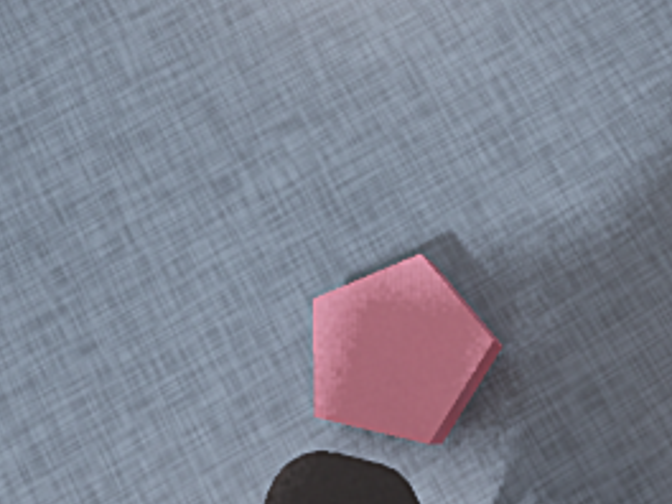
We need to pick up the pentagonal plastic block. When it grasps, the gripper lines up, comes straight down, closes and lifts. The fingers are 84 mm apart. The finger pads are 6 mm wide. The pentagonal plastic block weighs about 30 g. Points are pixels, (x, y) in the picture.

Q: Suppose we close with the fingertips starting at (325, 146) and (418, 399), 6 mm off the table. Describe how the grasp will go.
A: A finger hits the pentagonal plastic block on the way in.
